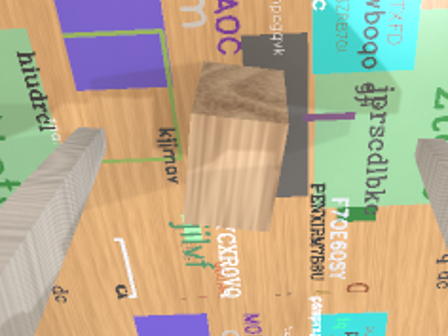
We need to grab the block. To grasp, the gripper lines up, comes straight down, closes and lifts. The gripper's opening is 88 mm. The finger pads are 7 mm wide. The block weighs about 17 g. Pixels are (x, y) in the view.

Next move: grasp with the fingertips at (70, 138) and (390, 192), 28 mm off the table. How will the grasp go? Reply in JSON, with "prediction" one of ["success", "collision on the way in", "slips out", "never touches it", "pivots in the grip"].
{"prediction": "success"}
